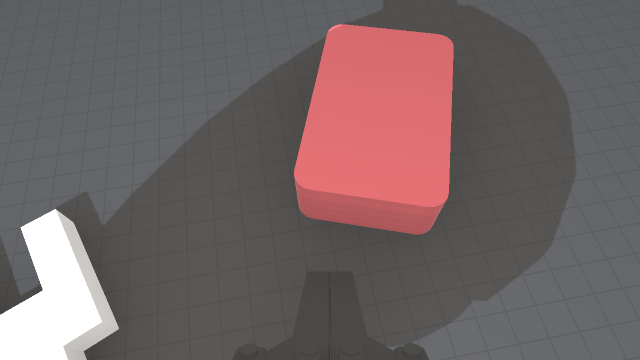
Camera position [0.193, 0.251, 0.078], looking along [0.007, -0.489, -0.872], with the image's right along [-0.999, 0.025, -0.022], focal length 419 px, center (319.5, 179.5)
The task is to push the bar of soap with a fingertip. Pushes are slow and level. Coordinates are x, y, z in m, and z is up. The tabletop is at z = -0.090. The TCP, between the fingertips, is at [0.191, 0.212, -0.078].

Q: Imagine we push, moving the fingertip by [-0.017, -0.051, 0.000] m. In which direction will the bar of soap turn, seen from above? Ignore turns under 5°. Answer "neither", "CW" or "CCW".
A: neither

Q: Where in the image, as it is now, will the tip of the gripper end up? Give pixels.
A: [364, 173]

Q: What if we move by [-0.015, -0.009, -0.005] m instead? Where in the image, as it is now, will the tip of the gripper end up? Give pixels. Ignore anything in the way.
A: [366, 273]

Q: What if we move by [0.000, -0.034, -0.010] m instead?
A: [326, 220]
